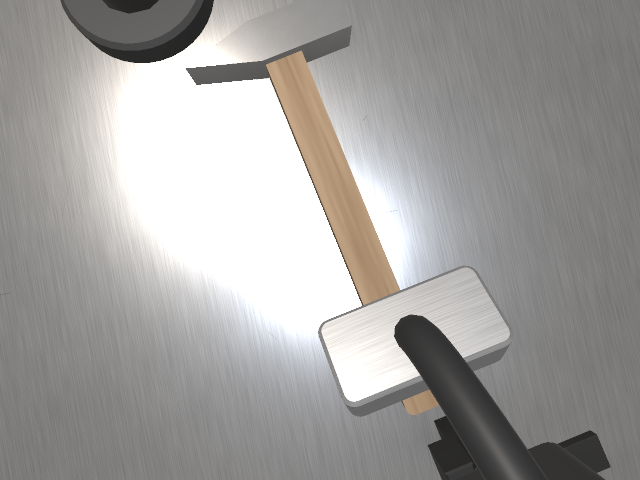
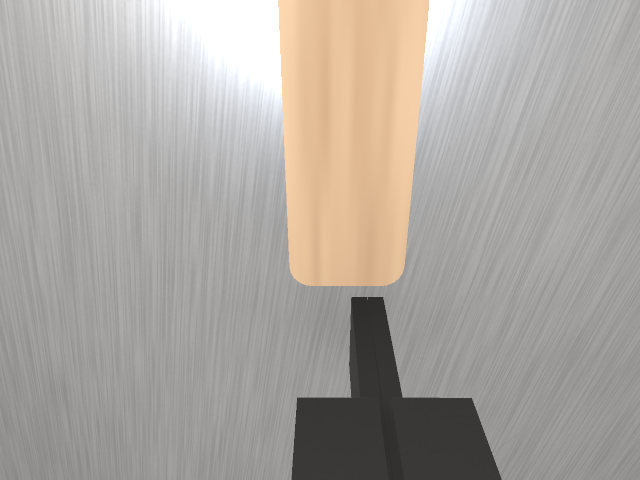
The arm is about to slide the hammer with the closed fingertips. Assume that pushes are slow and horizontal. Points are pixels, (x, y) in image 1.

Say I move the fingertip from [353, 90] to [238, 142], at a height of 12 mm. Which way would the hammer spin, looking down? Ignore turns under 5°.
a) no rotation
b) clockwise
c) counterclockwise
b
